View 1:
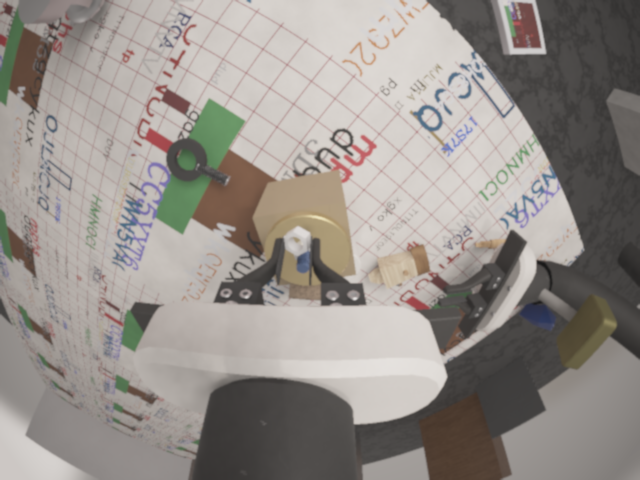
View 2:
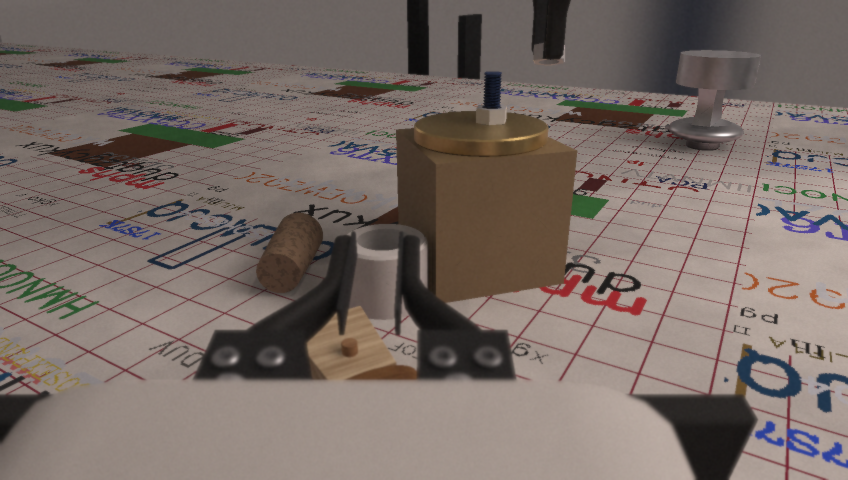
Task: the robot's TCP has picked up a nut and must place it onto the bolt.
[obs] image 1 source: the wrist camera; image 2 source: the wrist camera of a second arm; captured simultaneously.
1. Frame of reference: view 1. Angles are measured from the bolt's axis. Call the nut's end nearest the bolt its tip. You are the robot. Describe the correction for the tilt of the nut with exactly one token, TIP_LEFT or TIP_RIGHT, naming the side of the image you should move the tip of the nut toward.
TIP_LEFT
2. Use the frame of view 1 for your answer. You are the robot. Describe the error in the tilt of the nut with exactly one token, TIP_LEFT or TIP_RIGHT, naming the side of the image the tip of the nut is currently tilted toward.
TIP_RIGHT
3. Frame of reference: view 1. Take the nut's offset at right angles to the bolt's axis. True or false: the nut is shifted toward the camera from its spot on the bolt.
True
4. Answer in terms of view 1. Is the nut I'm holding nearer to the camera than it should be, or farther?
It's nearer than it should be.
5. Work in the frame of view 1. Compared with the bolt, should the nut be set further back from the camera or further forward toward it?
Further back
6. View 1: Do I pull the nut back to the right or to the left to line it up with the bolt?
right
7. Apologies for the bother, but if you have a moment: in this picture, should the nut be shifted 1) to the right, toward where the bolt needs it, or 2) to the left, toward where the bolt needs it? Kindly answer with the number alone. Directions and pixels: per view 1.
1
